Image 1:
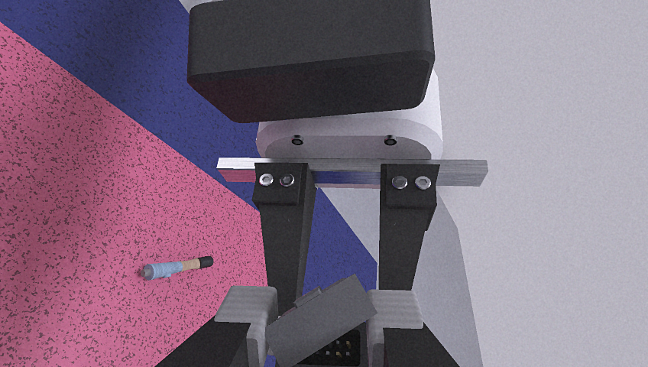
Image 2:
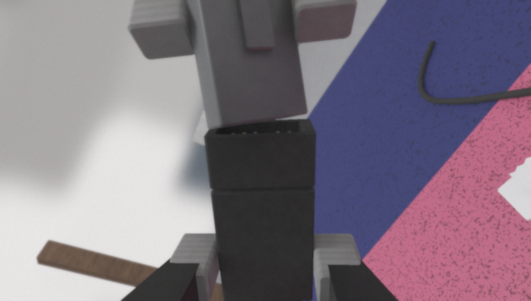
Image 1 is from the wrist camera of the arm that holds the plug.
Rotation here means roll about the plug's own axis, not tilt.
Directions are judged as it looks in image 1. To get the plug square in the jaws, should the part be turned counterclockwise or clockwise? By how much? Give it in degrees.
Clockwise, 31 degrees
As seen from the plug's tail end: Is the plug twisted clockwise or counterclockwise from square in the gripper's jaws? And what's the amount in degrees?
Counterclockwise, 31 degrees
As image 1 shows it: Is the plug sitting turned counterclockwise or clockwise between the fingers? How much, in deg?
Counterclockwise, 31 degrees
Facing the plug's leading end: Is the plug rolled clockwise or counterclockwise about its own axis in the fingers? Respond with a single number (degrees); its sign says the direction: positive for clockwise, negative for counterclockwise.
31
